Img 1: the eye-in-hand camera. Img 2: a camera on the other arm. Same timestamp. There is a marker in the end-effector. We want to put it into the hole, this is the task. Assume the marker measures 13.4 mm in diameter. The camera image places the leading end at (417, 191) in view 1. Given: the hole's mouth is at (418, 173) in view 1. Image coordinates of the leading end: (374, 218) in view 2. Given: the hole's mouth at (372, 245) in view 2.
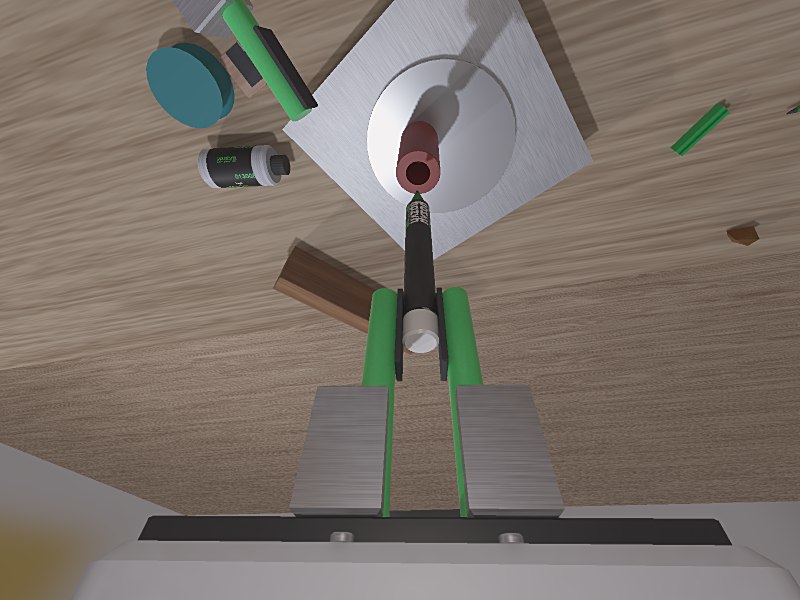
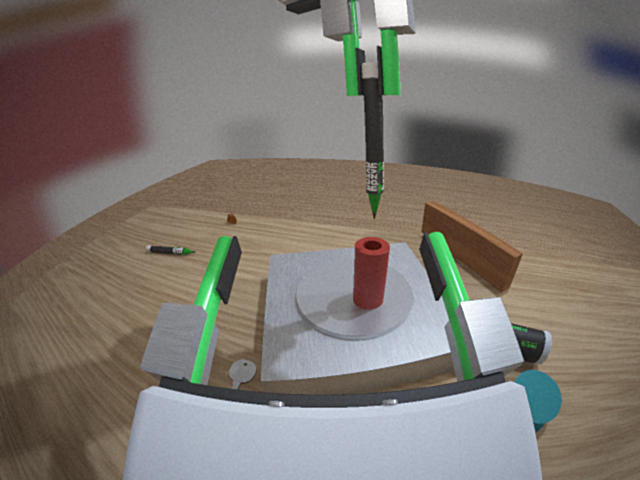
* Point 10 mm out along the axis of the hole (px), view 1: (417, 180)
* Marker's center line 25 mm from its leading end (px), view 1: (417, 211)
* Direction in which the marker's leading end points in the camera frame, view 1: [0.01, -0.69, 0.72]
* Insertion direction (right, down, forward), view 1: [0.04, -0.69, 0.72]
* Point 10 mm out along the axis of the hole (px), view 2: (373, 234)
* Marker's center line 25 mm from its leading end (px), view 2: (374, 188)
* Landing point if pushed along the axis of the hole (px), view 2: (372, 244)
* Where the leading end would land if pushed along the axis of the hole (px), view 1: (418, 174)

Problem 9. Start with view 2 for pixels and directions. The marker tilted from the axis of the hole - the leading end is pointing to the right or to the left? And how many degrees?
Right, 2°
